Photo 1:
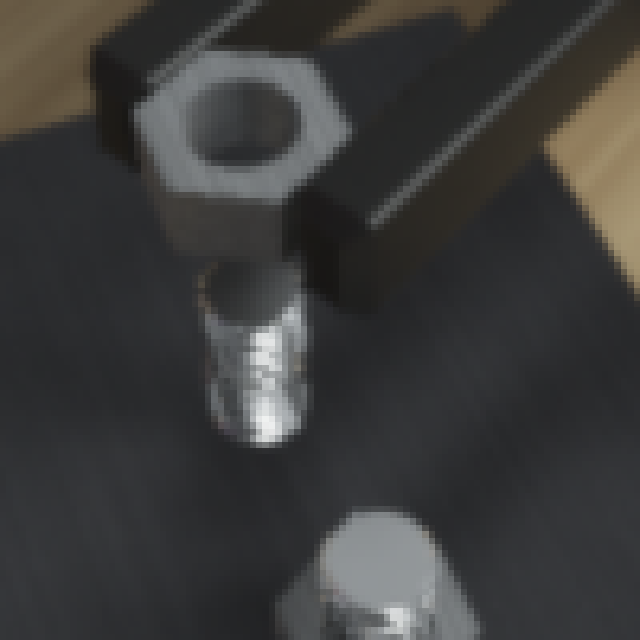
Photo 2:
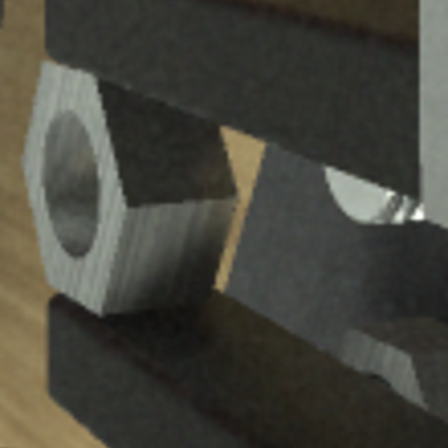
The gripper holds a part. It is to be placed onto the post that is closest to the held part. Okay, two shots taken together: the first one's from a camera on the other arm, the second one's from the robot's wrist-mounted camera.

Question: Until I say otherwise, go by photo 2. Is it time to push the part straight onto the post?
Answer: Yes. It's lined up and straight, so slide it straight on.
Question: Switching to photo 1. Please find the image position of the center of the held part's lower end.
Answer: (245, 188)
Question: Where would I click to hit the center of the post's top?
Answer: (251, 289)
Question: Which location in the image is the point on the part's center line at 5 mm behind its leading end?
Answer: (242, 150)
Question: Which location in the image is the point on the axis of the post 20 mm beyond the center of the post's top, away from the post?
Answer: (242, 146)
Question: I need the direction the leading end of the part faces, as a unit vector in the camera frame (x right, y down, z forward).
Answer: [0.01, 0.65, 0.76]
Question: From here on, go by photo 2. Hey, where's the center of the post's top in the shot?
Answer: (354, 158)
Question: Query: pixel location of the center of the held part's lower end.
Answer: (179, 173)
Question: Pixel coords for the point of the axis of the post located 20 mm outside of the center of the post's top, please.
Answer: (109, 179)
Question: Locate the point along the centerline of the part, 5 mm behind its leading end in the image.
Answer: (115, 179)
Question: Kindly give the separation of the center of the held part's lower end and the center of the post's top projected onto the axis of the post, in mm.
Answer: 14.5 mm
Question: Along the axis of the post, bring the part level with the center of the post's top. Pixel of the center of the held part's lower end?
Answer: (354, 158)
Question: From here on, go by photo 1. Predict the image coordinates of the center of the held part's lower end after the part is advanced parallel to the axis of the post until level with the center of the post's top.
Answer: (251, 289)
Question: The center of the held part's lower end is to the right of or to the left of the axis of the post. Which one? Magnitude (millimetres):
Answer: 0.0 mm
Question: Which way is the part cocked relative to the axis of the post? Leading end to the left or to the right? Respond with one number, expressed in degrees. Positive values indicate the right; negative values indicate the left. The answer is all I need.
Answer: 0
